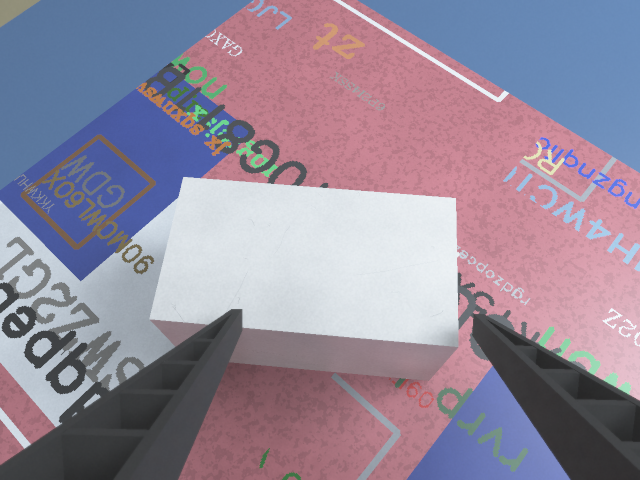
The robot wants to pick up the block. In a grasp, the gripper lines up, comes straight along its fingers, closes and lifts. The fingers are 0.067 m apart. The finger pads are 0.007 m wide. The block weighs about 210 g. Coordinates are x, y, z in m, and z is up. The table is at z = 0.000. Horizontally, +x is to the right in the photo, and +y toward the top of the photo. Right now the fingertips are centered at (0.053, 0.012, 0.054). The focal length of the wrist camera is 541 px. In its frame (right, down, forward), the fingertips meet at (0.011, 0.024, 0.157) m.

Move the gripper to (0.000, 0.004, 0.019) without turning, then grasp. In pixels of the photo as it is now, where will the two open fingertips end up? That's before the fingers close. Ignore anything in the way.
(103, 374) and (298, 379)

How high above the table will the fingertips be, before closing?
0.019 m

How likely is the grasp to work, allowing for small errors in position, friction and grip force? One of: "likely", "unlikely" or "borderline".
unlikely
